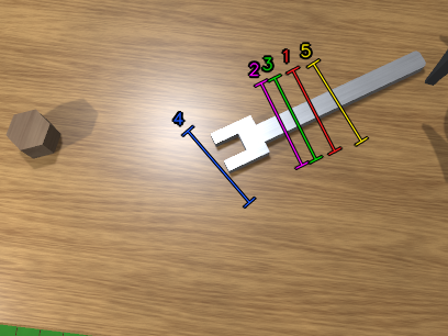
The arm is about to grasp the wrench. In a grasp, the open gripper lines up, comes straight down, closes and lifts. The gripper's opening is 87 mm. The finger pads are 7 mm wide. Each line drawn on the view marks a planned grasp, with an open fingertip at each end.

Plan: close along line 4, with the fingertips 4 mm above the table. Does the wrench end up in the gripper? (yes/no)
no
